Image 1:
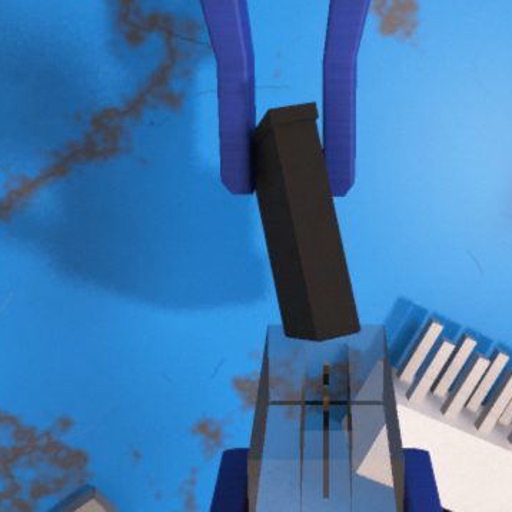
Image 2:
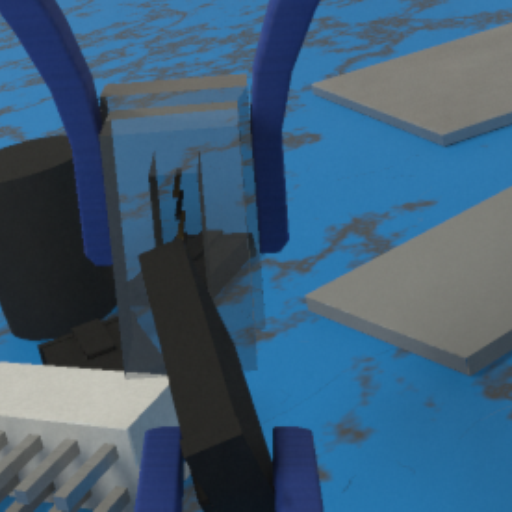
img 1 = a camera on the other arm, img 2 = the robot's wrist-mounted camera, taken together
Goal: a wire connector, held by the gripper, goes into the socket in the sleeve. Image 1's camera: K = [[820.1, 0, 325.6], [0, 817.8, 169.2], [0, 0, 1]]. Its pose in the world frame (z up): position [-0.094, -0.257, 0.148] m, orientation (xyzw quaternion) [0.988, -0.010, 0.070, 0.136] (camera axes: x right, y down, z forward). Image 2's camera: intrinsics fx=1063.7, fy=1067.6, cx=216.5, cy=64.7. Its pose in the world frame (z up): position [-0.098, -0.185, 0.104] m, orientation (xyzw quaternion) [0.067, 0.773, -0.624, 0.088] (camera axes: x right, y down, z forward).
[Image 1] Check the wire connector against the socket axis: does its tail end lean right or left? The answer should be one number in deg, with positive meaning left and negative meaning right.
+12
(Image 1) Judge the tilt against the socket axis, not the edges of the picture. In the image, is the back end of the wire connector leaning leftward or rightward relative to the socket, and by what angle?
Leftward, 12°
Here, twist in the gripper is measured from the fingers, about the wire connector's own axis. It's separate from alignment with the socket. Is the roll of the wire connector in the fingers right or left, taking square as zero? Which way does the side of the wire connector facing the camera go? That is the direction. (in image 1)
right
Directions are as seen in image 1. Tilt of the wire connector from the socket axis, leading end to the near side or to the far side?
near side
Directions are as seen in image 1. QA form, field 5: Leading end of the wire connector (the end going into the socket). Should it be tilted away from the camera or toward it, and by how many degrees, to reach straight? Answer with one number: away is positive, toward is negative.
23°
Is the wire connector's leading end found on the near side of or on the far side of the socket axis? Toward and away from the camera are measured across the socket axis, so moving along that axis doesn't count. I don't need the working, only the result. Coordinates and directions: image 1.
far side
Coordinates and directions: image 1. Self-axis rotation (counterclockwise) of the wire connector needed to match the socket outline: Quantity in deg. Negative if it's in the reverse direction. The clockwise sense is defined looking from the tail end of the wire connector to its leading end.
-16
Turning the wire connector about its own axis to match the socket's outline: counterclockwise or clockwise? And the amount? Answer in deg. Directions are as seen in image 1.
clockwise, 16 deg
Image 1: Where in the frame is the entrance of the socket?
x=326, y=382
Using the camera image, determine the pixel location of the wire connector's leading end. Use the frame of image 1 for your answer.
x=320, y=335
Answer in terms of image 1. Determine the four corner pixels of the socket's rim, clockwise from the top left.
x=304, y=342, x=347, y=342, x=352, y=430, x=299, y=430
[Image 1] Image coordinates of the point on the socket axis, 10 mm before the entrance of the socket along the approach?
x=326, y=311
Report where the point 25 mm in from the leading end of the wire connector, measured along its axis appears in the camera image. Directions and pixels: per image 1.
x=281, y=151
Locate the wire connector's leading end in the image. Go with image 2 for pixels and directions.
x=187, y=299
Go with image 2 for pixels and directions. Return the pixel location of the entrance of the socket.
x=180, y=256
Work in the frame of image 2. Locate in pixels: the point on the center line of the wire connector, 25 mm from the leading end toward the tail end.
x=238, y=474
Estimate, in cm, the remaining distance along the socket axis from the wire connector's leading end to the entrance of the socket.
0.47 cm
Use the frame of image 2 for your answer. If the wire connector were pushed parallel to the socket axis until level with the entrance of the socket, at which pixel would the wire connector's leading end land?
x=189, y=284
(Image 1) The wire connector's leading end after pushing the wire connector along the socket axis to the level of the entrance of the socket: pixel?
x=320, y=367
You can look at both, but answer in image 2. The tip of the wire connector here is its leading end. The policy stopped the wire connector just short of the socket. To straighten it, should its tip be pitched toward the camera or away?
Its tip should be pitched away from the camera.
